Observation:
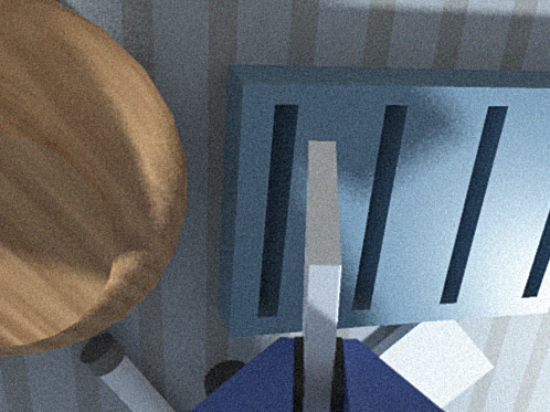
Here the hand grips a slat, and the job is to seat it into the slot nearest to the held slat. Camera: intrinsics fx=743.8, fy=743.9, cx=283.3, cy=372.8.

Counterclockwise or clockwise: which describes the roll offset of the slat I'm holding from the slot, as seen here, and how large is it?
Counterclockwise, 5.8°.
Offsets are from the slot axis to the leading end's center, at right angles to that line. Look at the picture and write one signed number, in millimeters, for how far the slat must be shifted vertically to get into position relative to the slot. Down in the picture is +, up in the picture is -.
+8 mm
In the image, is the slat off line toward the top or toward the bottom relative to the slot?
Toward the top
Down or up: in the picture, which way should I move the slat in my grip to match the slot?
down
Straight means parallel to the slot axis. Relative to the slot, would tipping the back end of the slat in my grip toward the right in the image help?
Yes
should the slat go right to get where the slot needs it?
yes
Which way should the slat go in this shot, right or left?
It should go right.
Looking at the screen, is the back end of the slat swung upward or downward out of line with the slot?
downward
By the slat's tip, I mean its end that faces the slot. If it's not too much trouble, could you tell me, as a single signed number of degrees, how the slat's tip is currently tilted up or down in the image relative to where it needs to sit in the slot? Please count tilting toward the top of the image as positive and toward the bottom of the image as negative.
+6.7°
